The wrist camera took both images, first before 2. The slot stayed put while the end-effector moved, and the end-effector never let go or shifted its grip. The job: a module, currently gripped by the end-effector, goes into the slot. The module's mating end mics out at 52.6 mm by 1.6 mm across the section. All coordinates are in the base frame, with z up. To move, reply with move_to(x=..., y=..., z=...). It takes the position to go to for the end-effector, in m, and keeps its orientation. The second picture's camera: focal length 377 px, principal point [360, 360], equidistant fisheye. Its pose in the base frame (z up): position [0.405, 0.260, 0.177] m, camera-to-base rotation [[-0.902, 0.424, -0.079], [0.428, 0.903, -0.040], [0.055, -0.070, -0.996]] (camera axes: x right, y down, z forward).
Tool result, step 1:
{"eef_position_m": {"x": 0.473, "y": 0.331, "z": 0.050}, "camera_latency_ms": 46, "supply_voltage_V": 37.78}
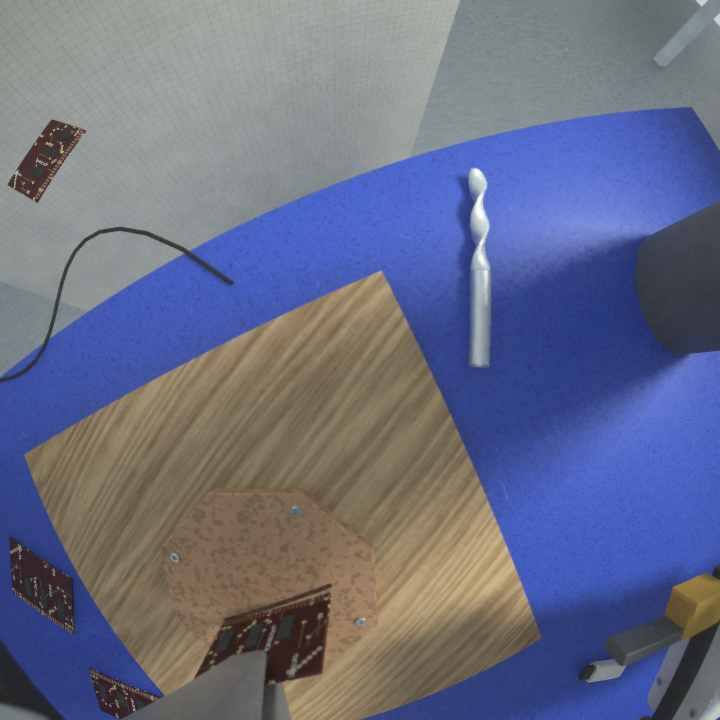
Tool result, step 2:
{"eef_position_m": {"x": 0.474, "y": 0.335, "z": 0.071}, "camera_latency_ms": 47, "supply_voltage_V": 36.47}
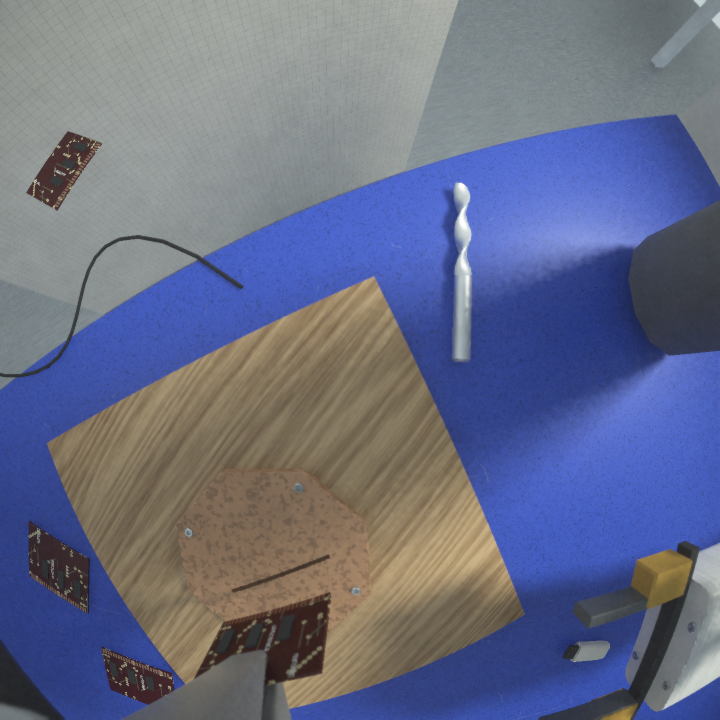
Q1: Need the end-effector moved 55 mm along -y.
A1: move_to(x=0.474, y=0.280, z=0.071)
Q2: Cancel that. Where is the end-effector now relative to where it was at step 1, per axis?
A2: {"x": 0.001, "y": 0.004, "z": 0.021}
